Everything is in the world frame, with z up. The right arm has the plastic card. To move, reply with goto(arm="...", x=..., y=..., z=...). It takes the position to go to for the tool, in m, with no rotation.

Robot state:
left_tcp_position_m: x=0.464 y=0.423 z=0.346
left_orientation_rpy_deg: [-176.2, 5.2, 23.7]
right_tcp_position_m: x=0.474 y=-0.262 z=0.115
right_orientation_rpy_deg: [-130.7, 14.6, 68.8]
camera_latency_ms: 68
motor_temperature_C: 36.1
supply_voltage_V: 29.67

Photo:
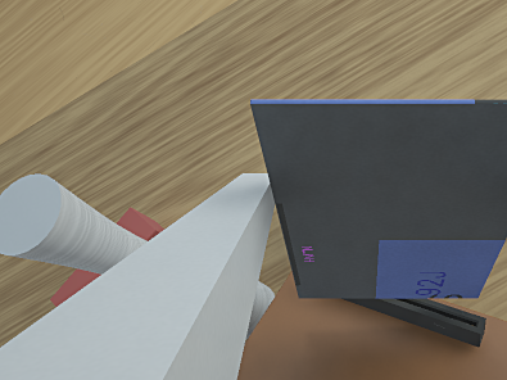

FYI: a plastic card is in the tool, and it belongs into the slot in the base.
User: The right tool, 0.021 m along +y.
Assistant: goto(arm="right", x=0.474, y=-0.241, z=0.115)
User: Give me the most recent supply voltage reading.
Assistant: 29.67 V
